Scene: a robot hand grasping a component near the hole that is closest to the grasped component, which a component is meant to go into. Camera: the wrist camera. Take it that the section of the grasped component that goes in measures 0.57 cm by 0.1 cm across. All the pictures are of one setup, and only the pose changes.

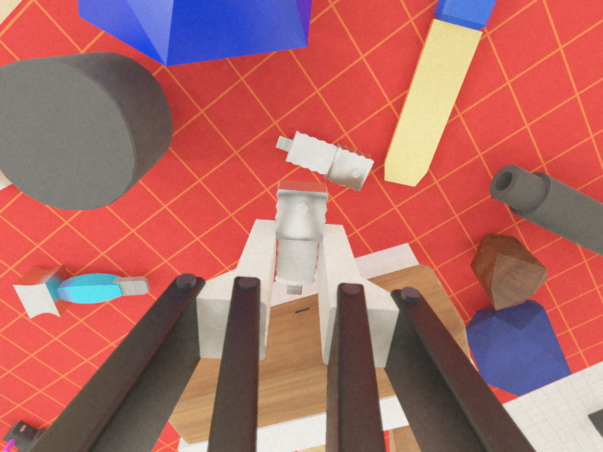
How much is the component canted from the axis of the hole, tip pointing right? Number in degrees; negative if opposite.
-22
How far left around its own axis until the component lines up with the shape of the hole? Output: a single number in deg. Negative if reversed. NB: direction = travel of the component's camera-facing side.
-1
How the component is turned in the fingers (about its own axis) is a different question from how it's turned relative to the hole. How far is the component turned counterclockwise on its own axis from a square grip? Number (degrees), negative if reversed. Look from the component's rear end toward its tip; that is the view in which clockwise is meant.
0
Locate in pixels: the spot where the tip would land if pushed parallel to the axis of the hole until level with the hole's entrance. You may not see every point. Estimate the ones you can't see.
[302, 313]
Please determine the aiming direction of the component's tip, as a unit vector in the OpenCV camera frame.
[-0.08, 0.89, 0.45]

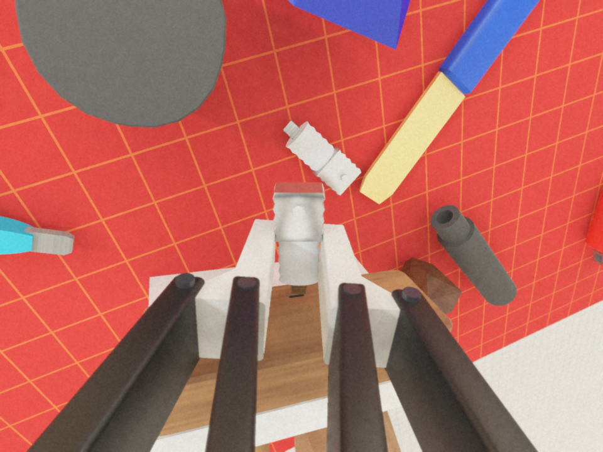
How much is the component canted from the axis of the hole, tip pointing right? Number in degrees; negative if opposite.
4
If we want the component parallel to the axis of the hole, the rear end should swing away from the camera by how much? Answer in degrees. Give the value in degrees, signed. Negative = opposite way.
2
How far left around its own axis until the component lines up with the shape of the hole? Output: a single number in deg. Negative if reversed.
-19
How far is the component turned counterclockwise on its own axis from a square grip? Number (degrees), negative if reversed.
0
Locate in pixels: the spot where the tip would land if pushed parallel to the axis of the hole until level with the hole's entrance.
[298, 299]
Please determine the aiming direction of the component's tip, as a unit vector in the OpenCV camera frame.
[-0.01, 0.88, 0.48]

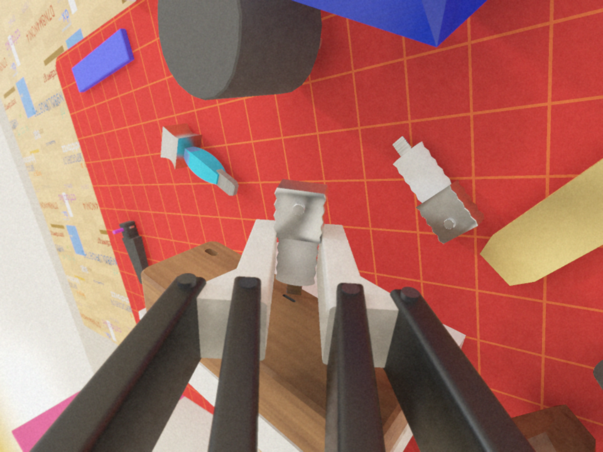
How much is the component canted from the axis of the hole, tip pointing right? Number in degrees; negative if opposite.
0
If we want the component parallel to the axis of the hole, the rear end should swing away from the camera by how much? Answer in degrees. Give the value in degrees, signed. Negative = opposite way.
0
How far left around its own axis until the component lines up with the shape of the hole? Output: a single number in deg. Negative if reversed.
30
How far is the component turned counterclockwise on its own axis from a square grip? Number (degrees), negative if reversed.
-9
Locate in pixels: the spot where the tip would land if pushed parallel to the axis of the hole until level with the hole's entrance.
[293, 296]
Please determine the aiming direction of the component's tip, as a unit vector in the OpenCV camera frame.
[-0.08, 0.89, 0.45]

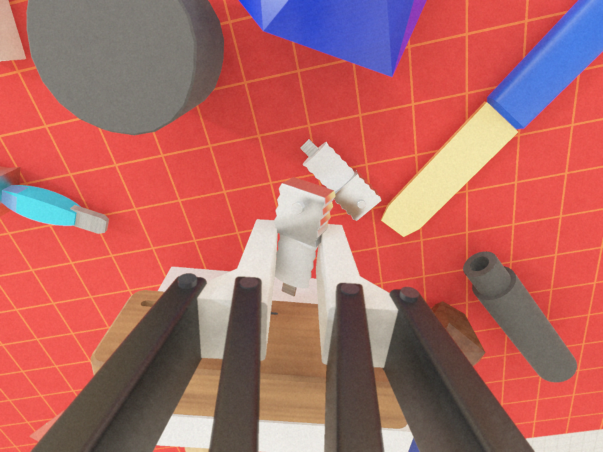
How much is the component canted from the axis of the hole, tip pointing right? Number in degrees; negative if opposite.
-4
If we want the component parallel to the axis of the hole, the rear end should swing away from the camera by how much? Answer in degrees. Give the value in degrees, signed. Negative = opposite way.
0
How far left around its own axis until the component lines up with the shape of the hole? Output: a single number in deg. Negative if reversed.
-26
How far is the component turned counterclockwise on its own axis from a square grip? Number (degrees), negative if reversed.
-26
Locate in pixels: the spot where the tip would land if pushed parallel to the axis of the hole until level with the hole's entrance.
[286, 313]
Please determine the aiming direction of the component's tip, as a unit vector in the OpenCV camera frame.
[-0.17, 0.88, 0.45]

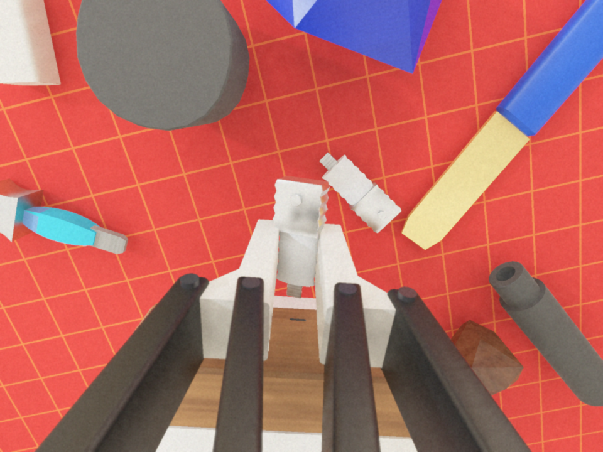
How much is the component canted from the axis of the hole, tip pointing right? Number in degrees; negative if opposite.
0
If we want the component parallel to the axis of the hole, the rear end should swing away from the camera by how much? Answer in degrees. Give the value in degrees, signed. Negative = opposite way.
0
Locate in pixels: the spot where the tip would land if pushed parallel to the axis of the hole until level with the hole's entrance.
[292, 315]
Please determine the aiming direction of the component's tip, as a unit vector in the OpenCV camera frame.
[-0.08, 0.95, 0.30]

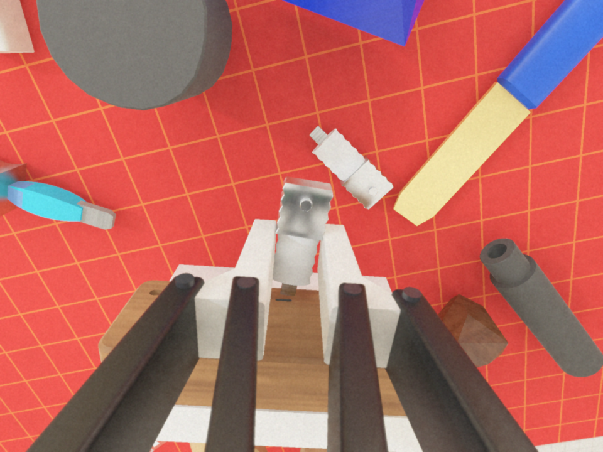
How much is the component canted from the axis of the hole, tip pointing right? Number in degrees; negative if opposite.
-6
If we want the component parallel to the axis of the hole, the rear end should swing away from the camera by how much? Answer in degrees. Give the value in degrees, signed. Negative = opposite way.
-2
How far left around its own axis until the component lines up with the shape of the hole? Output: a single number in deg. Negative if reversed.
0
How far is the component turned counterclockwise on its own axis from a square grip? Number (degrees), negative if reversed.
0
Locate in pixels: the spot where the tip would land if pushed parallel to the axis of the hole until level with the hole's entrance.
[287, 298]
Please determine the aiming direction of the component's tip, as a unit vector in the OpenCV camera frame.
[-0.17, 0.92, 0.36]

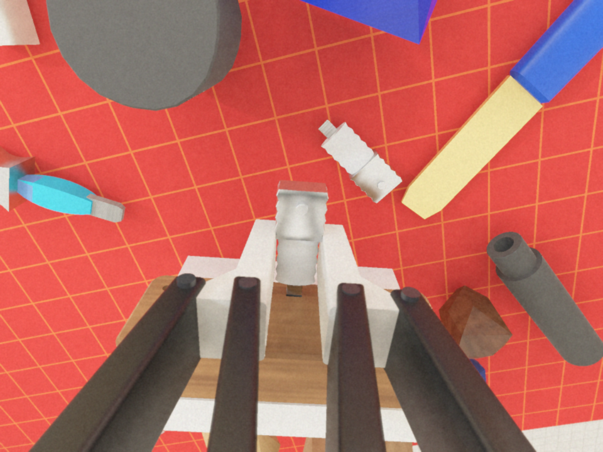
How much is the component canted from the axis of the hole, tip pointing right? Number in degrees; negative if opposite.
0
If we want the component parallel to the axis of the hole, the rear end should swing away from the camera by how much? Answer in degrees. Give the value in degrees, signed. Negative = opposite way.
0
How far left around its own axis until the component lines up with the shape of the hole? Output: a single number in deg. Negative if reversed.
0
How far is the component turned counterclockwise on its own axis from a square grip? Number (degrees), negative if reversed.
0
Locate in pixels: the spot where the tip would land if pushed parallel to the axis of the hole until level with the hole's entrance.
[293, 295]
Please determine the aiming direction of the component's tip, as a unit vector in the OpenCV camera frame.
[-0.08, 0.89, 0.45]

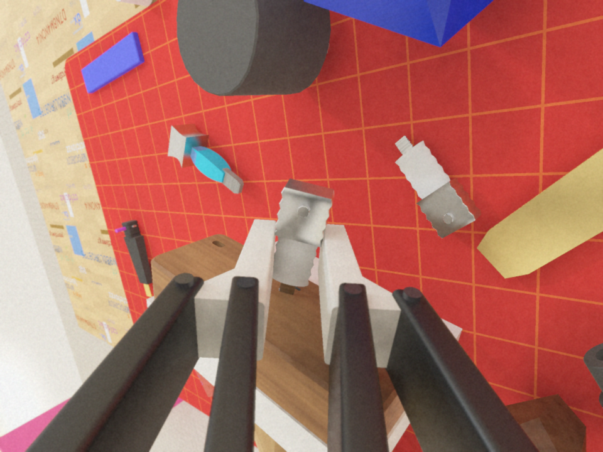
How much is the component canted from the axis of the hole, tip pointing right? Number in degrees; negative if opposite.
-6
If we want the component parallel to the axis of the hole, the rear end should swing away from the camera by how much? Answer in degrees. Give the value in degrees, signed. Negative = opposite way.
3
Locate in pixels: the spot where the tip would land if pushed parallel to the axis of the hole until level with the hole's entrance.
[286, 293]
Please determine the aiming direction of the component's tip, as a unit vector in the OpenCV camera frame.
[-0.20, 0.86, 0.47]
